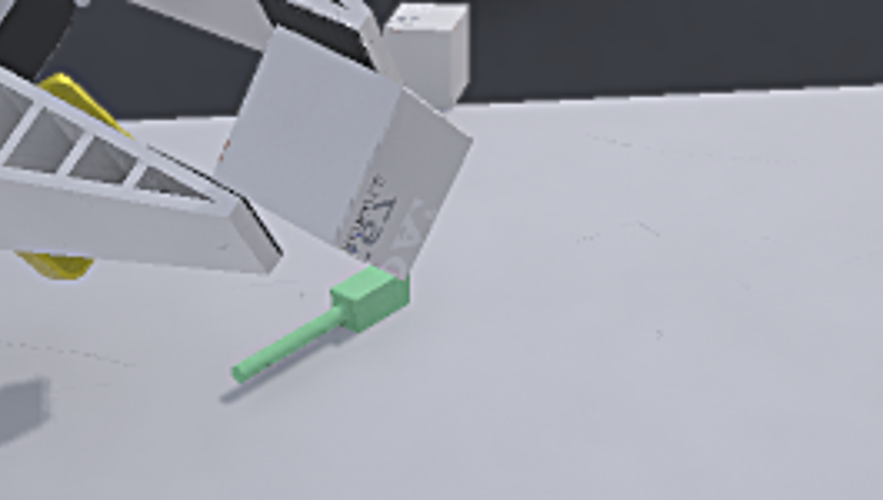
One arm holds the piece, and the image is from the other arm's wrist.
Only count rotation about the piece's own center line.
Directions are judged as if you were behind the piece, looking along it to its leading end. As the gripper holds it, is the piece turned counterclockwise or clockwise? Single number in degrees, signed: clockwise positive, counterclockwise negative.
20

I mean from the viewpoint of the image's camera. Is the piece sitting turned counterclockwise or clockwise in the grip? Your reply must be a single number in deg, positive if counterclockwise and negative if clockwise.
20

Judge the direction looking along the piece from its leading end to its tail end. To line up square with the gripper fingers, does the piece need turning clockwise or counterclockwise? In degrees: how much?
Clockwise, 20°

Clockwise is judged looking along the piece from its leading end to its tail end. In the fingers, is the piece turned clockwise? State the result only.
No
